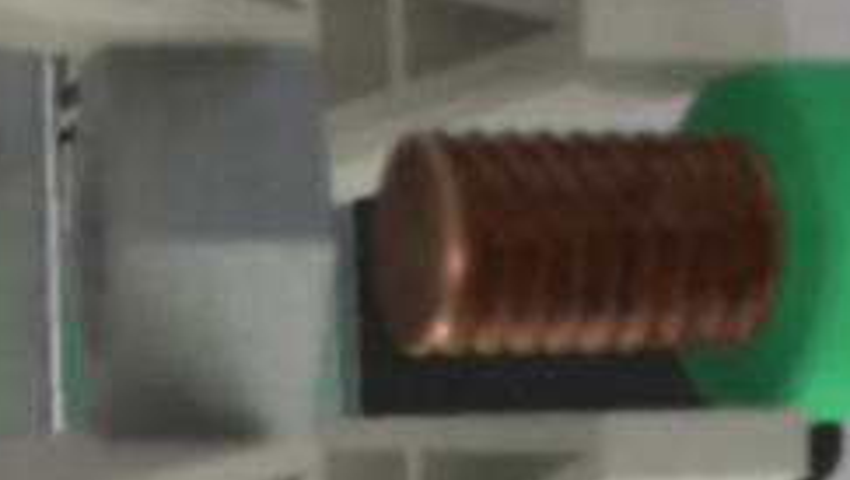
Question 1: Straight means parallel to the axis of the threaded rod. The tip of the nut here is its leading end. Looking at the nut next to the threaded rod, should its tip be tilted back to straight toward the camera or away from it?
Its tip should be tilted back away from the camera.
